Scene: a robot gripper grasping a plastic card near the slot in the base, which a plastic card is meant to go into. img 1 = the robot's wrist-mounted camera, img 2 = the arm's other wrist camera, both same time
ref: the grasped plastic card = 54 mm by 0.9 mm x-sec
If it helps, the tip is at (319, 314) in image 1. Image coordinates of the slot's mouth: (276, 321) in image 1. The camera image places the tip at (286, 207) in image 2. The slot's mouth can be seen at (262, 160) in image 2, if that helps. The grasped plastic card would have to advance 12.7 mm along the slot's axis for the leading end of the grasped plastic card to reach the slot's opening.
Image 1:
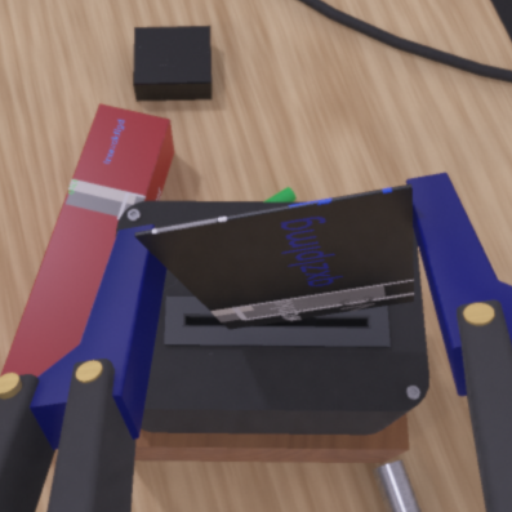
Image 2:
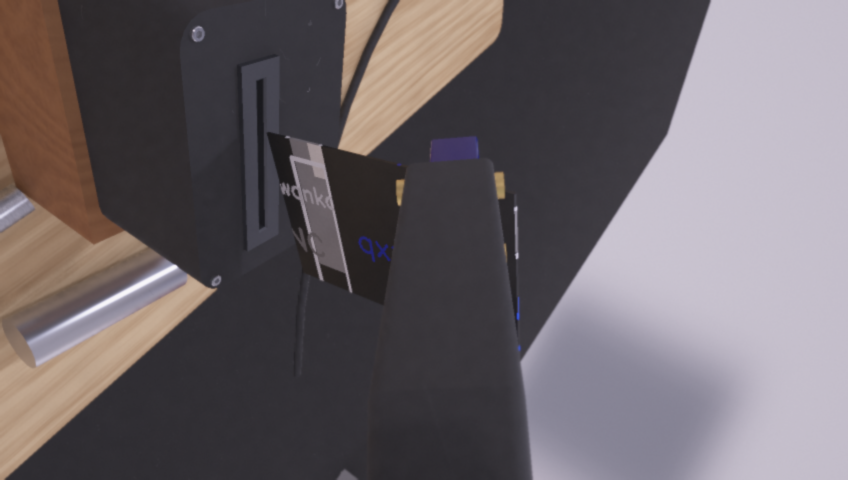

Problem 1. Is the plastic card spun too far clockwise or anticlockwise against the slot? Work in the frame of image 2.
anticlockwise
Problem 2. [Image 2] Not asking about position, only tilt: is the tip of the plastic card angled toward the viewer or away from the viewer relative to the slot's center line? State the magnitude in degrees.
Away, 10°
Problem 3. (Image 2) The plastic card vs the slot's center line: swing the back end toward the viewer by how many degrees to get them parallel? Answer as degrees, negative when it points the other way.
-10
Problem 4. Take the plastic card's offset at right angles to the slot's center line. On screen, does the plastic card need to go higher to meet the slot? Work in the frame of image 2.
Yes
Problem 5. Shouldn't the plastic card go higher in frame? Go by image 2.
Yes
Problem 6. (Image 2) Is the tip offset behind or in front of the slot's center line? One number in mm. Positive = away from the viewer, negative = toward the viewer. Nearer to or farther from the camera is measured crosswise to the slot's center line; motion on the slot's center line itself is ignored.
6.8
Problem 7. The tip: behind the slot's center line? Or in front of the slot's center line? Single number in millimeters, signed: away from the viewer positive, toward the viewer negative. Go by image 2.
6.8
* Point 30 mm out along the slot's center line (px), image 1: (283, 292)
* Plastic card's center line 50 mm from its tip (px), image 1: (295, 264)
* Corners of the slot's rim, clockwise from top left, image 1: (185, 315), (368, 317), (369, 326), (184, 324)
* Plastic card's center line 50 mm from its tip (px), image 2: (406, 247)
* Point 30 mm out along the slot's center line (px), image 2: (330, 197)
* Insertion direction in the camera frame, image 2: [-0.81, -0.43, 0.40]
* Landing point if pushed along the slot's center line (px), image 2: (259, 191)
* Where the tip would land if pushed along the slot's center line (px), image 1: (314, 325)
